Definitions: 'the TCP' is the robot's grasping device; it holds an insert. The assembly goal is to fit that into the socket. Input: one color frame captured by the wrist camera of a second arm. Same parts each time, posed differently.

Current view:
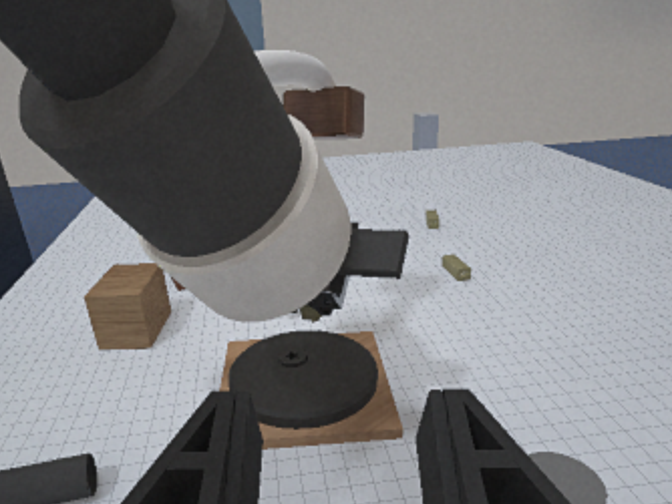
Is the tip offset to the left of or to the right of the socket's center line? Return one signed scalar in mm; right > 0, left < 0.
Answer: 13
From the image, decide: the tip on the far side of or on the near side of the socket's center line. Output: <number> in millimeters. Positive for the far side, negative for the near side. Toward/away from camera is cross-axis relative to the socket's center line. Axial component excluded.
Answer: 1
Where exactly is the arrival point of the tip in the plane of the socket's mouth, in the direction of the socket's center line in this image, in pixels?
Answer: (316, 353)
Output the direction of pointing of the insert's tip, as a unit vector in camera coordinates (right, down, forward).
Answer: [0.23, 0.75, 0.62]

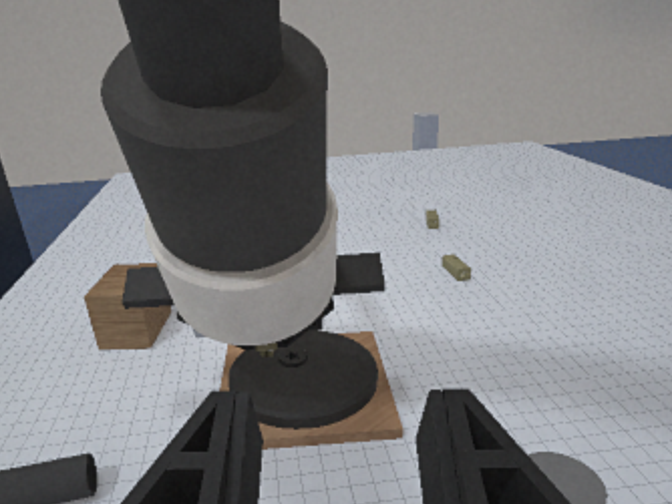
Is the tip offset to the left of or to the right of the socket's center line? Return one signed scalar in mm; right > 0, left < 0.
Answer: -13
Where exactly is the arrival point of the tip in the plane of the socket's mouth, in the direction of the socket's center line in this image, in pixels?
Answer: (268, 358)
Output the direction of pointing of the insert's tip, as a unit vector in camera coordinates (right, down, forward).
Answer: [0.09, 0.94, 0.32]

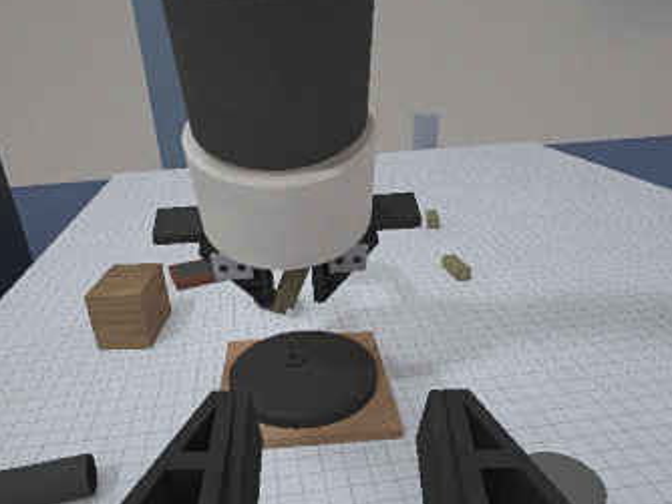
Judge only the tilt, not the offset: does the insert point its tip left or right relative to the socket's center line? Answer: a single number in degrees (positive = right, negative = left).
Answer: -26
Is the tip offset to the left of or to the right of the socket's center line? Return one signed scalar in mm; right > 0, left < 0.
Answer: -5
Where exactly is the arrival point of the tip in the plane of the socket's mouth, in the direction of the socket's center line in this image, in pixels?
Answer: (283, 356)
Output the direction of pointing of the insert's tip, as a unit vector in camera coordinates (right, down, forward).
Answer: [-0.37, 0.91, 0.20]
